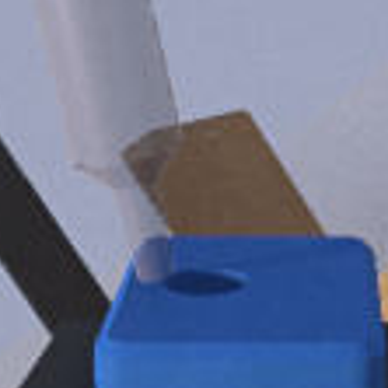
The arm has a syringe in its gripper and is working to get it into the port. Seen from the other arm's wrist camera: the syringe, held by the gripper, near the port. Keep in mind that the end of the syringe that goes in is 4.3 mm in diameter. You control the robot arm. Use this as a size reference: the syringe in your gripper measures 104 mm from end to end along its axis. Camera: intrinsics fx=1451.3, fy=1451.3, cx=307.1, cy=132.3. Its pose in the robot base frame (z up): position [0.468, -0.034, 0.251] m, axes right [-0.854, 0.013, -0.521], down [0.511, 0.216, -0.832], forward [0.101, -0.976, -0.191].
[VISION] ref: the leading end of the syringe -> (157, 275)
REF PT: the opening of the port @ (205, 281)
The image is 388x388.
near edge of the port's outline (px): (206, 295)
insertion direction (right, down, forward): [0.00, 0.98, 0.22]
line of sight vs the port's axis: 71.7°
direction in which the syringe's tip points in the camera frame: [0.19, 0.95, 0.23]
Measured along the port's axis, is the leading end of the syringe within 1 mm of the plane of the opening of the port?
yes
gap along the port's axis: 0.8 mm
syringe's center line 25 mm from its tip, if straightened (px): (150, 5)
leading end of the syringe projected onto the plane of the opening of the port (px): (157, 284)
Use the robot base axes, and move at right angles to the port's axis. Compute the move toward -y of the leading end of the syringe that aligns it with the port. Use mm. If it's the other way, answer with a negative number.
0.7
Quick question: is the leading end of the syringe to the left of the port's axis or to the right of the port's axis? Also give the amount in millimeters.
left, 4.4 mm
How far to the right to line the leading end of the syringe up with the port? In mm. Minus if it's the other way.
4.4
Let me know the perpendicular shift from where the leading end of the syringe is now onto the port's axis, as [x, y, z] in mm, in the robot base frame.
[-3.7, -0.7, -2.3]
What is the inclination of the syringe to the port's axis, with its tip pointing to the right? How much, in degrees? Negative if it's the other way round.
11.2
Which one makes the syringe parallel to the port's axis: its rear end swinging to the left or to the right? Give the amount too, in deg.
right, 11.2°
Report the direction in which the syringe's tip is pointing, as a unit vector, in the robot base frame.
[0.34, -0.01, -0.94]
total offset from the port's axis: 4.4 mm
